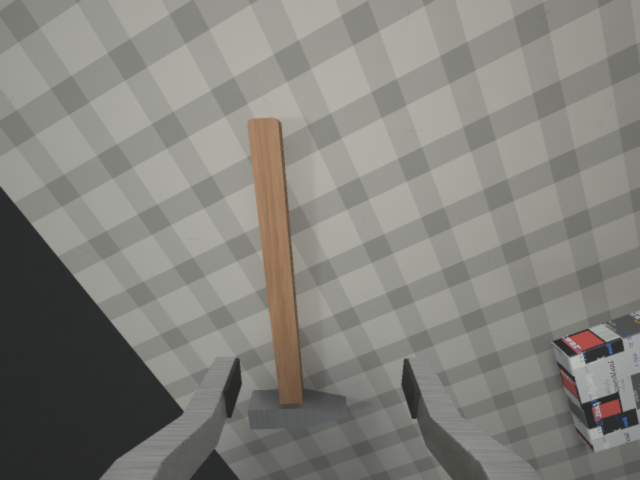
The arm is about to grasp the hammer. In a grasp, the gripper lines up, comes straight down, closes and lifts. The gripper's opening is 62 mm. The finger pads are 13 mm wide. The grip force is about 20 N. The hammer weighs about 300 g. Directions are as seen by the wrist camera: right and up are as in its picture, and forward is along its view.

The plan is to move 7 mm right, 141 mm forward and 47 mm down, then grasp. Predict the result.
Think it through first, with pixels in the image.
Open fingertips: [292, 355] and [366, 355]
Their height above the table: 11 mm
Way in: a finger hits the hammer at [290, 353].
Answer: A finger hits the hammer on the way in.

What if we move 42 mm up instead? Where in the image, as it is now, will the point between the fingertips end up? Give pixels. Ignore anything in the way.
[321, 262]

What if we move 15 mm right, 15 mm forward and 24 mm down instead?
[354, 413]
